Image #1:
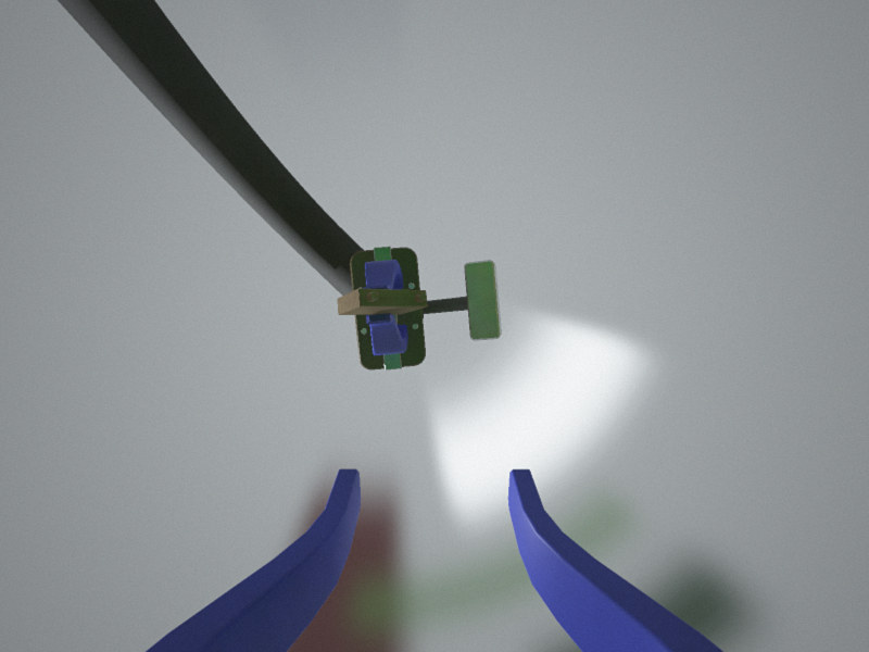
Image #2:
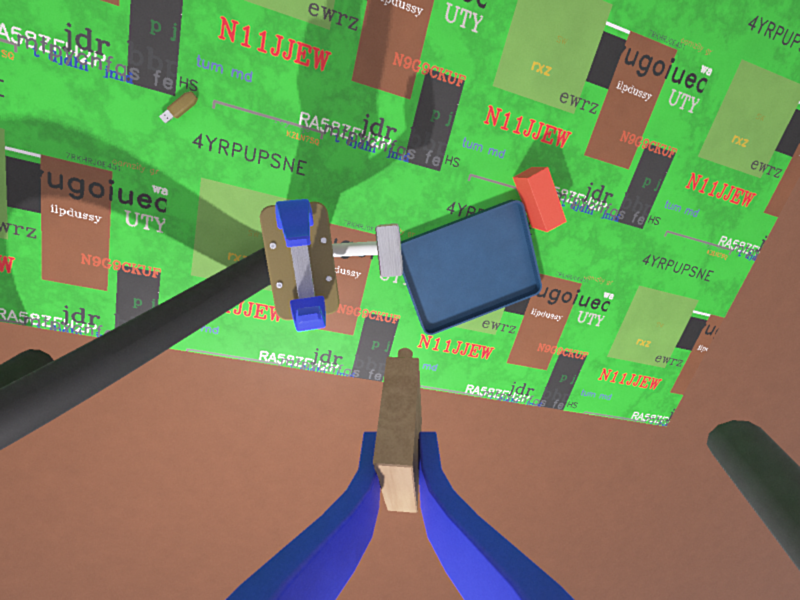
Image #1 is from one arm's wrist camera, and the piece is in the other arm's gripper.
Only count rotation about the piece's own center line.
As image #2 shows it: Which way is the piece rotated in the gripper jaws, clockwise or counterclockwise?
Counterclockwise
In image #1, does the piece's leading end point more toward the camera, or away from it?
Toward
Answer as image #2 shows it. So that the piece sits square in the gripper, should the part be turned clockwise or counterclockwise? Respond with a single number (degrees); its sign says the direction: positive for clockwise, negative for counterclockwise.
4
